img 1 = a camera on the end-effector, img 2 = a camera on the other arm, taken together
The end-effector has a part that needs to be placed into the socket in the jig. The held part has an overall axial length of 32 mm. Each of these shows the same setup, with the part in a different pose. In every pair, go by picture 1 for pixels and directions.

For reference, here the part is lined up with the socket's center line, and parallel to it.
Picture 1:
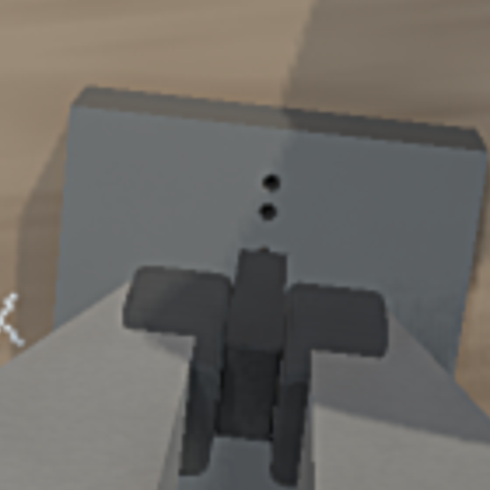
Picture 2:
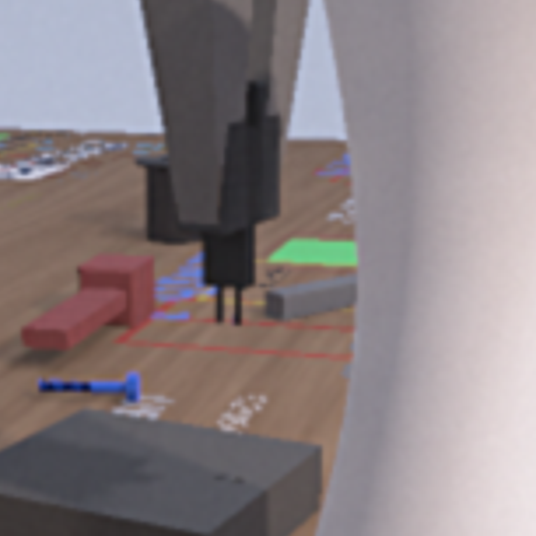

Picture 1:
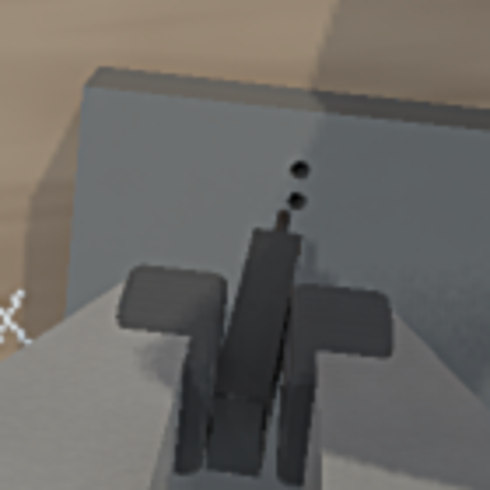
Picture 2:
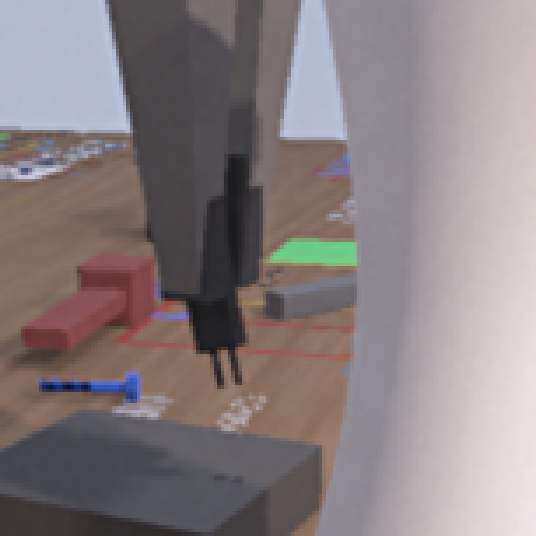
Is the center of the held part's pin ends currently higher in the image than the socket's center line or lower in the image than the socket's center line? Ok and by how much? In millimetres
0 mm

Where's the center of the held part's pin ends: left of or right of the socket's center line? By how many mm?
1 mm left

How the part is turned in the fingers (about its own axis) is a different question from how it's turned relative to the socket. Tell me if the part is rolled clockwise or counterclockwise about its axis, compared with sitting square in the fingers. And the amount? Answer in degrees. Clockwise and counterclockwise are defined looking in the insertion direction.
0.5° counterclockwise

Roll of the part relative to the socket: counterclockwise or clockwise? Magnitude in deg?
0.0°

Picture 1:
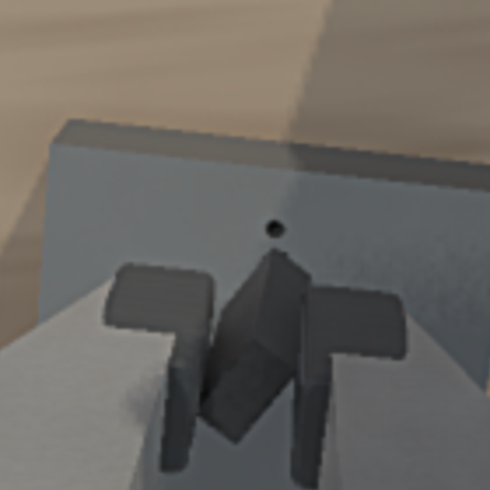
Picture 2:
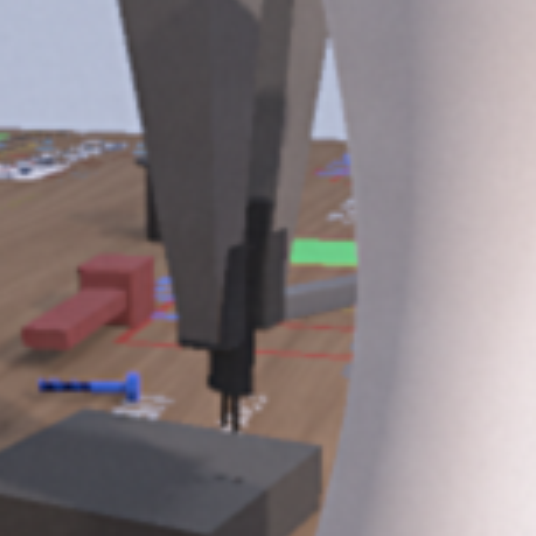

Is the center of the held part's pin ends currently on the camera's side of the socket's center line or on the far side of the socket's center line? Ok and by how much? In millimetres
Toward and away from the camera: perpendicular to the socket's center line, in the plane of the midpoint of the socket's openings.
0 mm

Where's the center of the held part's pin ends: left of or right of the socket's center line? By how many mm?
0 mm

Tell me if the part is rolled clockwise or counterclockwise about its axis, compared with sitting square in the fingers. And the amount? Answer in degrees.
31.5° clockwise

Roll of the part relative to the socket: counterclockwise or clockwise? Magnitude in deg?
31.6° clockwise

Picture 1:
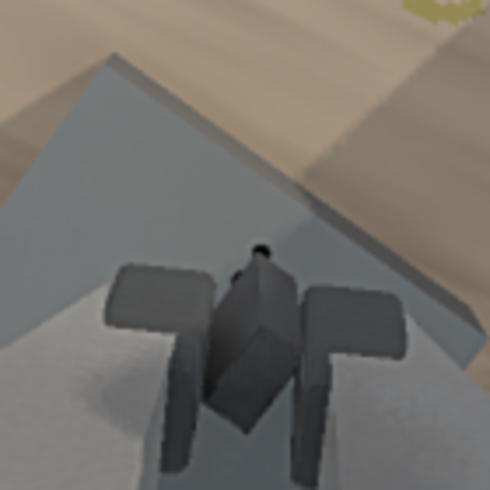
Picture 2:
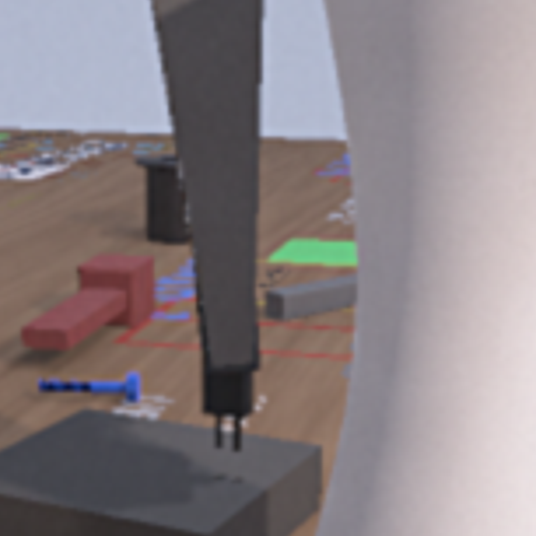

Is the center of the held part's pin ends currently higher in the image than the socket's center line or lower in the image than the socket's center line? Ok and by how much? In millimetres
0 mm

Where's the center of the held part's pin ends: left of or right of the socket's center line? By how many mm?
0 mm

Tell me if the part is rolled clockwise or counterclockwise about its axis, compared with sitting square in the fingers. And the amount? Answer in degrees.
30.0° clockwise

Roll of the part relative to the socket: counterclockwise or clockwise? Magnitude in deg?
0.2° clockwise

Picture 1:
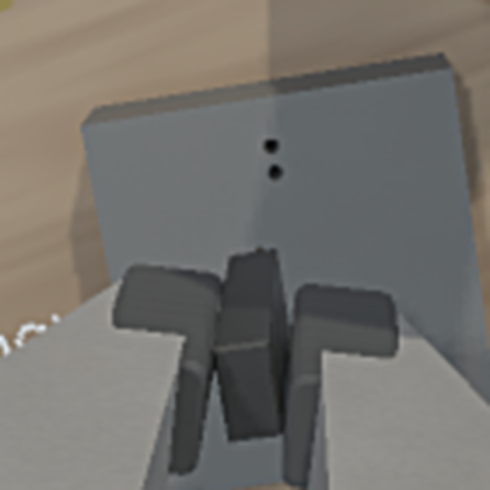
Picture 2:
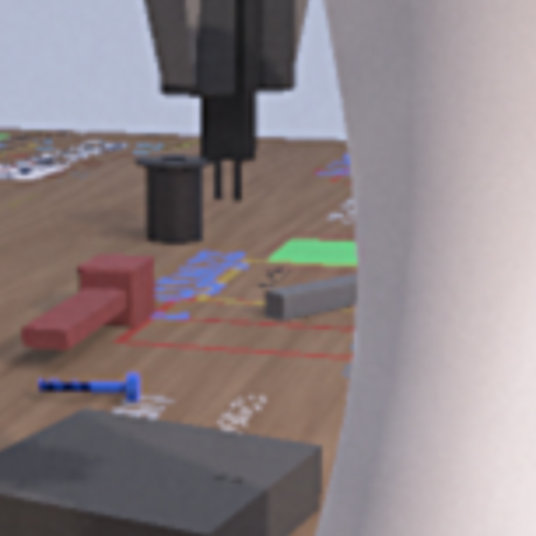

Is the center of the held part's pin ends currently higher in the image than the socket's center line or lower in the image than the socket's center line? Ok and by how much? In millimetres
0 mm

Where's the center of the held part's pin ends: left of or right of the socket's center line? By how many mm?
0 mm

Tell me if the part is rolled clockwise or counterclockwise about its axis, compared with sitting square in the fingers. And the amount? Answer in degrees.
15.4° counterclockwise

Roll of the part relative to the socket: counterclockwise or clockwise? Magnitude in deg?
0.0°

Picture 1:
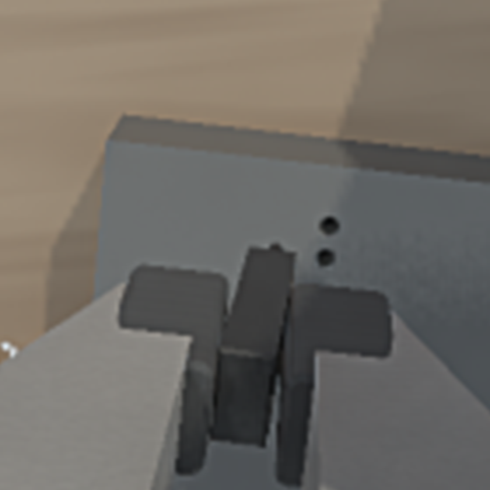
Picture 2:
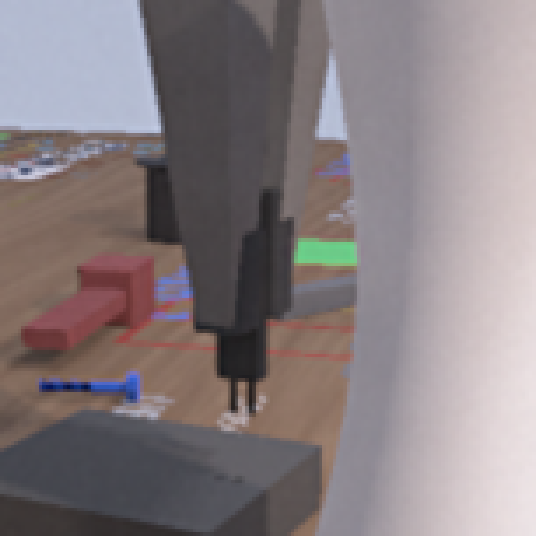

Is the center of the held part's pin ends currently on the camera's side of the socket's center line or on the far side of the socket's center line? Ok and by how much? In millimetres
0 mm

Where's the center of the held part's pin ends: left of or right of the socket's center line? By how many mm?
5 mm left

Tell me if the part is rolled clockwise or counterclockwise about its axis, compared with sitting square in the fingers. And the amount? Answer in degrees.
0.0°

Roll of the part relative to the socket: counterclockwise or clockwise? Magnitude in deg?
0.0°
